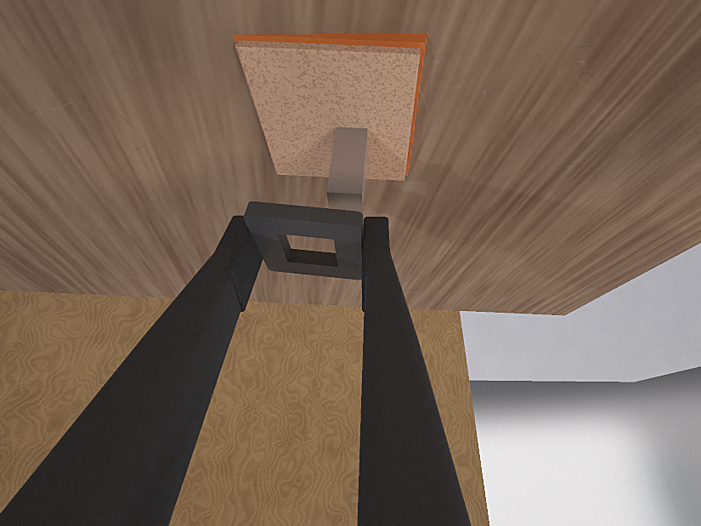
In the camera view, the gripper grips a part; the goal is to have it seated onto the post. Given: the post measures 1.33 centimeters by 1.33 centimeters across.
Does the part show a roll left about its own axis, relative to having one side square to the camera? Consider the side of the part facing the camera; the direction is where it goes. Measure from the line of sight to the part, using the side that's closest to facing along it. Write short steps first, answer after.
Across its leading end, its midline runs from [261, 232] to [364, 242]
Square to the camera, that would run from [259, 225] to [362, 249]
So it's rolled about 14° left
Final answer: yes
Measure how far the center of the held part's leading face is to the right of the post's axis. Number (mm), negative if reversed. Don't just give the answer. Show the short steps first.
Leading end at [312, 237], post at [345, 203]
Gap along the axis ≈ 15.5 mm
Pushed straight on, it lands at [317, 203]
Its miss has a component of 27.4 px left
Scale that way ≈ 2.58 px/mm
Offset = 27.4 / 2.58 = 10.6 mm
Final answer: -10.6
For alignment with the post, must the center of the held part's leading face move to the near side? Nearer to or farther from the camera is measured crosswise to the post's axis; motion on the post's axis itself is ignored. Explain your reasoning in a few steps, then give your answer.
Leading end at [312, 237], post at [345, 203]
Gap along the axis ≈ 15.5 mm
Pushed straight on, it lands at [317, 203]
Its miss has a component of 4.0 px to the far side
Scale that way ≈ 1.48 px/mm
Offset = 4.0 / 1.48 = 2.7 mm
Final answer: yes
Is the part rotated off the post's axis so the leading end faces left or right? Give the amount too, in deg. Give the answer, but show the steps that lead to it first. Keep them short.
Leading end at [312, 237]
10 mm back along its center line: [306, 260]
If it were straight, that would be at [308, 261]
The difference has a component of 1.8 px left
At about 2.83 px/mm, that's 1.8 / 2.83 = 0.6 mm
Its rear end leans asin(0.6 / 10) = 3° that way, so its leading end points right
Final answer: right, 3°
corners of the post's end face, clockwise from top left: [326, 192], [361, 193], [362, 214], [329, 212]
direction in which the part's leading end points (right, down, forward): [0.11, -0.85, 0.52]
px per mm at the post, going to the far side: 1.5
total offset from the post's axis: 11.0 mm
